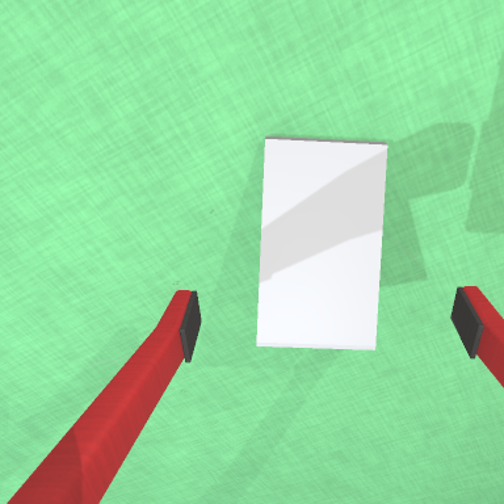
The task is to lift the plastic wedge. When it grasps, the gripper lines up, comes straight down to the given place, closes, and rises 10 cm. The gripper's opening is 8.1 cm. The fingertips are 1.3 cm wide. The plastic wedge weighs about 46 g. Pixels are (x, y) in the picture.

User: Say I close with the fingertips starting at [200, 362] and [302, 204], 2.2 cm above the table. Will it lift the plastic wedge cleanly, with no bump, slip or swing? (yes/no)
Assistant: no
